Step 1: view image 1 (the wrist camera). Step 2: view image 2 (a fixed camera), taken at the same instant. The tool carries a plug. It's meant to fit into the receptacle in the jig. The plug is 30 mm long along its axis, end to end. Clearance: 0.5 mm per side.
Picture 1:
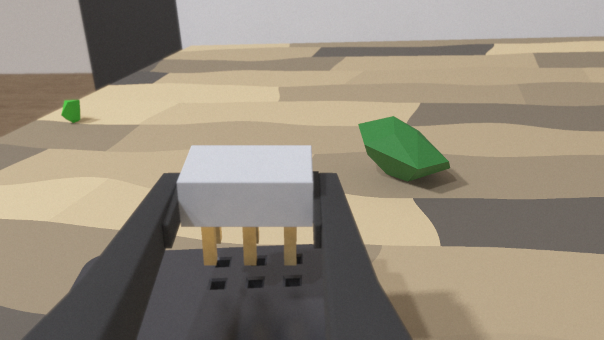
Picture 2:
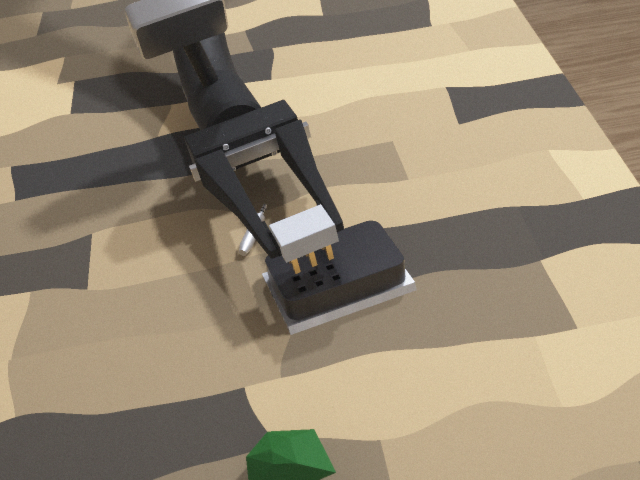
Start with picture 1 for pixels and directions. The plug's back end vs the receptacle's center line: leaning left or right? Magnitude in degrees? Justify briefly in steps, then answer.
Leading end at (252, 251)
30 mm back along its center line: (248, 163)
If it were straight, that would be at (241, 164)
The difference has a component of 6.9 px right
At about 3.47 px/mm, that's 6.9 / 3.47 = 2.0 mm
Its back end leans asin(2.0 / 30) = 4° that way, so its leading end points left
Answer: 4° right
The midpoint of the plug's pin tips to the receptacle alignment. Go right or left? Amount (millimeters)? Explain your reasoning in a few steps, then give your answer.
Leading end at (252, 251), receptacle at (256, 271)
Gap along the axis ≈ 11.6 mm
Pushed straight in, it lands at (255, 281)
Its miss has a component of 2.0 px left
Scale that way ≈ 3.11 px/mm
Offset = 2.0 / 3.11 = 0.6 mm
Answer: 0.6 mm right
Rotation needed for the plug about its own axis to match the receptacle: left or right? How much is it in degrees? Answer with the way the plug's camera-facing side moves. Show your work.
Across its leading end, its midline runs from (207, 251) to (296, 251)
Matched to the receptacle, that would run from (207, 250) to (296, 251)
So it's rolled about 1° right
Answer: 1° left
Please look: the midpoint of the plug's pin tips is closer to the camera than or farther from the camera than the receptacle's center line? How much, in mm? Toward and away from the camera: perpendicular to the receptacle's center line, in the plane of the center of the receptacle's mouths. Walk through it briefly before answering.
Picture 1: leading end at (252, 251), receptacle at (256, 271)
Picture 2: leading end at (310, 259), receptacle at (316, 277)
Let g be the gap along the axis, d the offset away from picture 1's camera, and s the offset to the right in picture 1
s ≈ -0.6 mm
In picture 1 it looks 6.3 mm out along the axis: 0.82 g + 0.58 d = 6.3
In picture 2 it looks 12.4 mm out along the axis: 0.76 g - 0.6 d - 0.24 s = 12.4
Solving: g = 11.7 mm, d = -5.6 mm
Answer: 5.6 mm closer
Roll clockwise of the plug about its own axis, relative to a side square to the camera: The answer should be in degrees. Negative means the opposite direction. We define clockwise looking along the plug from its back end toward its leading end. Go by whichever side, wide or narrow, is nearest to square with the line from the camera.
5
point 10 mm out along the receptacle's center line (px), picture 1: (253, 245)
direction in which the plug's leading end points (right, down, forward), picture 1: [0.00, 0.90, 0.44]
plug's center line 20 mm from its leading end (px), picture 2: (304, 236)
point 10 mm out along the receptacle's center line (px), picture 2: (314, 265)
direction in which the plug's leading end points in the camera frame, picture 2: [0.19, 0.75, 0.64]
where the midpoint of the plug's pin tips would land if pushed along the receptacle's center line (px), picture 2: (313, 272)
